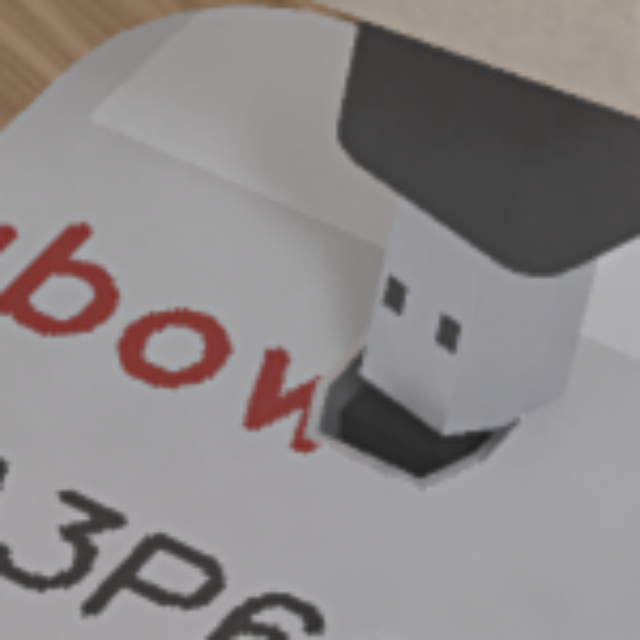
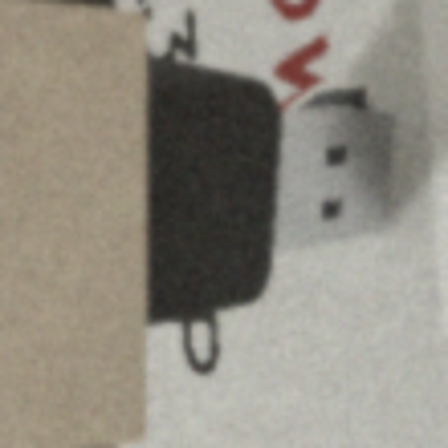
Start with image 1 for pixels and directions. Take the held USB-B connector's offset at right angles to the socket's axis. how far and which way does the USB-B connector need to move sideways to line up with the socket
2 mm left
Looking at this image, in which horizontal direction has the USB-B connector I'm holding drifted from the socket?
To the right.
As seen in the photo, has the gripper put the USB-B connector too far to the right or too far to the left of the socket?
It has put it too far to the right.
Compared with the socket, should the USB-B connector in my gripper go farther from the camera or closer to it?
It should go closer to the camera.
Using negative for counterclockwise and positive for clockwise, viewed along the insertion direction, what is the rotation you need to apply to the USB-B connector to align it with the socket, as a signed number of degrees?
-14°
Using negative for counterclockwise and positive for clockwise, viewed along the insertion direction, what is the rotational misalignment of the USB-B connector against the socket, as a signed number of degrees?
+14°
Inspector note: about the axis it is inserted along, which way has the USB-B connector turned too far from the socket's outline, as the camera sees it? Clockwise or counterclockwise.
clockwise
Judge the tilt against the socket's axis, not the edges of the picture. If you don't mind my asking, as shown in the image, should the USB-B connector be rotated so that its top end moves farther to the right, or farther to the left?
Its top end should move 6° farther to the left.
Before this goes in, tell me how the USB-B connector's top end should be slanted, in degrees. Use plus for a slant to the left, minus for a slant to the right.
+6°
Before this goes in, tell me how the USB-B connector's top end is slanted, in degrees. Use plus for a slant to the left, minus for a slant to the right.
-6°
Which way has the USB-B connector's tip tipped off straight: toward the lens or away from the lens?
Toward the lens, by 6°.
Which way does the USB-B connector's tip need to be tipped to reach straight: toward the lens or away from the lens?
Away from the lens, by 6°.
